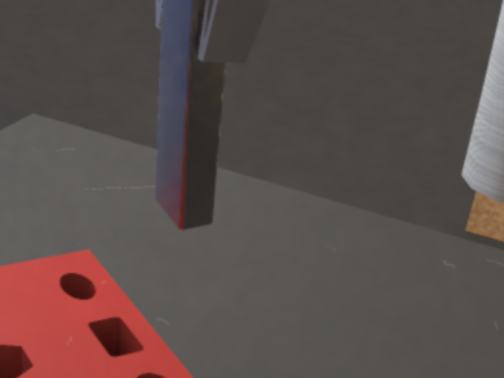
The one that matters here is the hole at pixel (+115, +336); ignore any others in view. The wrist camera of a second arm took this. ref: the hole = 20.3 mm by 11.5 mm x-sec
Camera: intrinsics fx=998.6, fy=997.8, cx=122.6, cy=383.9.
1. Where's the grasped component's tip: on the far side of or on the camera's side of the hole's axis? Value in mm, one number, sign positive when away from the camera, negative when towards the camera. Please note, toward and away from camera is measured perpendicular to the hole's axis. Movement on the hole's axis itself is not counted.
7.9
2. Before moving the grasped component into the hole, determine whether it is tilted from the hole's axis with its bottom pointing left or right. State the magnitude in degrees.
right, 1 degree
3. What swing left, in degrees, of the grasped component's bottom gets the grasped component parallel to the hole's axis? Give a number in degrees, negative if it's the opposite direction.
1
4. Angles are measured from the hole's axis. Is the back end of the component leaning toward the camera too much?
Yes
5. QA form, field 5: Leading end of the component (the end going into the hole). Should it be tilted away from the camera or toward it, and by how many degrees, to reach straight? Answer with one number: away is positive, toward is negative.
-4°
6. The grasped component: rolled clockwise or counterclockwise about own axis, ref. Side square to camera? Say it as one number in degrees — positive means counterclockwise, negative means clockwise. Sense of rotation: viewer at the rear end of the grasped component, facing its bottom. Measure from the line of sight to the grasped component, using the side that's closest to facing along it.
26
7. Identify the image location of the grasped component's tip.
[183, 210]
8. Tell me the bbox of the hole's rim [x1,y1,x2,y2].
[86, 315, 145, 358]
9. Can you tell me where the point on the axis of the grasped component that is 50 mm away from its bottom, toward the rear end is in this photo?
[193, 43]
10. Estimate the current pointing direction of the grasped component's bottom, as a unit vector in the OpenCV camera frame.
[-0.01, 0.75, 0.66]
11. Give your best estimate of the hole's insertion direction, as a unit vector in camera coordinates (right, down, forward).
[-0.03, 0.80, 0.60]
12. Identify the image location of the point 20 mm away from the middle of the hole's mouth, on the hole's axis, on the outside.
[117, 281]
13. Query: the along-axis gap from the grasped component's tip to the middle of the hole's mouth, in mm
40.6 mm
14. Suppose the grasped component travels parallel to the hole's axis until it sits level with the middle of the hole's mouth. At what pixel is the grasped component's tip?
[174, 325]
